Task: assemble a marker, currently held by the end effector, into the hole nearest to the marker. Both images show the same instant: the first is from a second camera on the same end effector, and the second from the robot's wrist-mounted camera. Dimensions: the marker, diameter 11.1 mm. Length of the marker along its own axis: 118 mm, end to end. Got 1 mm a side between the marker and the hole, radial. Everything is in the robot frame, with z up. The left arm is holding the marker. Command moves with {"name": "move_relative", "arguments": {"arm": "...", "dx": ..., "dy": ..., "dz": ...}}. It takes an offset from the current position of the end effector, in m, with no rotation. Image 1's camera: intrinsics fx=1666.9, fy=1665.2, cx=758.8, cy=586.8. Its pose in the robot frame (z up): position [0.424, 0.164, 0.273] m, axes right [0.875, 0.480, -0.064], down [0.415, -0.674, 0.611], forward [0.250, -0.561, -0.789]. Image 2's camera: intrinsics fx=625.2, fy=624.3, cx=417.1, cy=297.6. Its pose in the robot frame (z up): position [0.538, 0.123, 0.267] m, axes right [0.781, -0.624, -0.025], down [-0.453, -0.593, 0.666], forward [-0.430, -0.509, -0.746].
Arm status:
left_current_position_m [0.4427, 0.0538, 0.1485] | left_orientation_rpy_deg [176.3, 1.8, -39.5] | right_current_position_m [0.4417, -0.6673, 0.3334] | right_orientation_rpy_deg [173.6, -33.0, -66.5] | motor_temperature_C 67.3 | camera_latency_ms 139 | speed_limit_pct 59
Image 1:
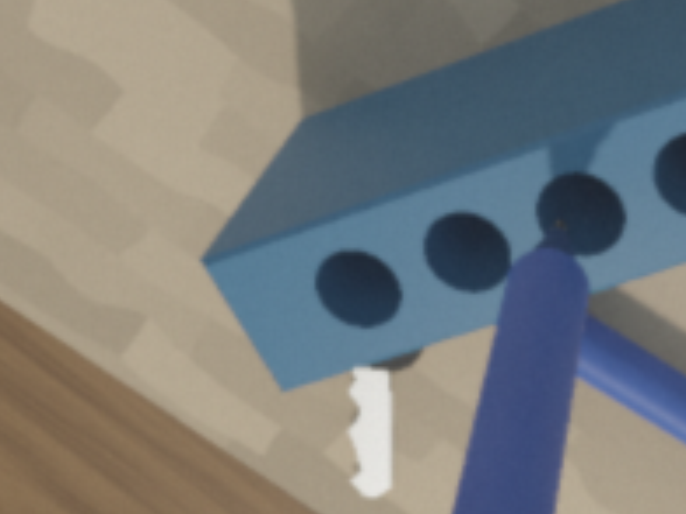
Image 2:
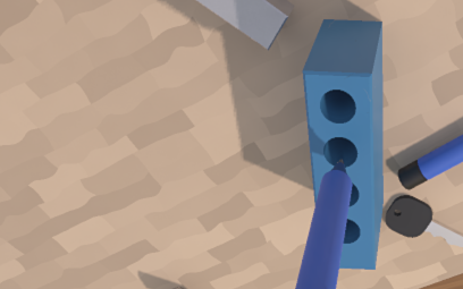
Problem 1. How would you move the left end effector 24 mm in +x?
{"name": "move_relative", "arguments": {"arm": "left", "dx": 0.0240, "dy": 0.0000, "dz": 0.0000}}

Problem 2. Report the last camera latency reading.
139 ms
